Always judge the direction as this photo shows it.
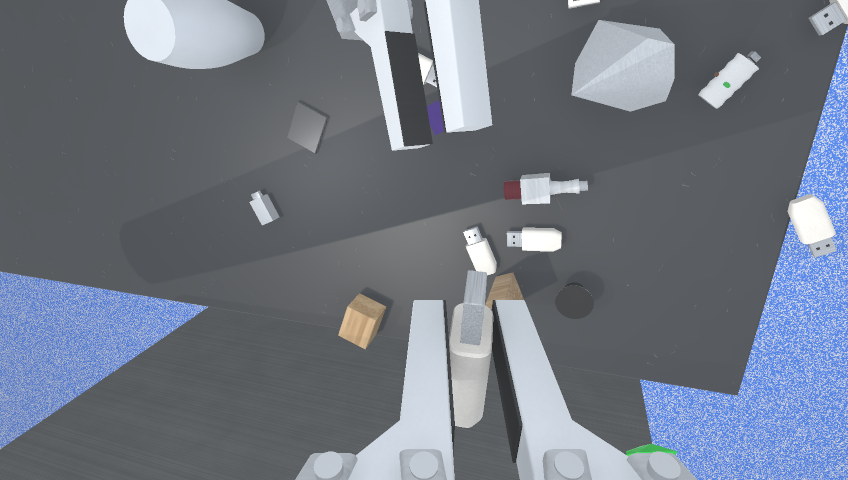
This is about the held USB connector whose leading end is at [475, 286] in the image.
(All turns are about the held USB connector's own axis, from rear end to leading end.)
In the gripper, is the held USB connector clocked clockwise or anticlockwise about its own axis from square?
clockwise

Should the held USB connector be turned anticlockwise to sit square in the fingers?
yes
